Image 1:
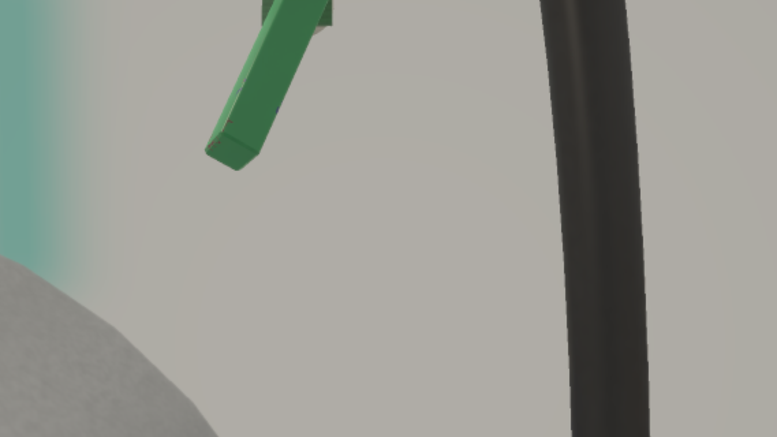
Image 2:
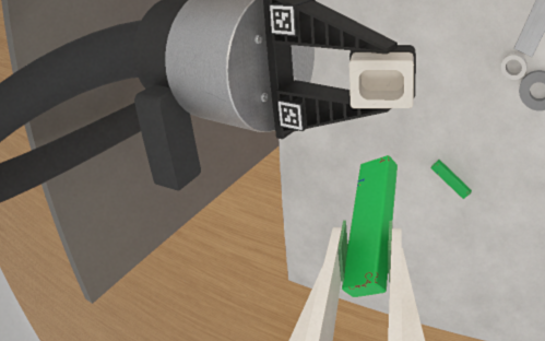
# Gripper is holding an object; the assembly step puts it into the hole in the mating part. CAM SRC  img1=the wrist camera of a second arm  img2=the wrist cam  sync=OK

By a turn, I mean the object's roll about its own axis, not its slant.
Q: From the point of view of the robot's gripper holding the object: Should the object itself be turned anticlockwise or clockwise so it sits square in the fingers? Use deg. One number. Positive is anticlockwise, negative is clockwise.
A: -30
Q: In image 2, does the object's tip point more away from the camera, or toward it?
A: away
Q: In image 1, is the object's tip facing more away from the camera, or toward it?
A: toward
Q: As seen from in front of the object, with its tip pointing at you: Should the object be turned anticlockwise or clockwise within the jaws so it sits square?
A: anticlockwise
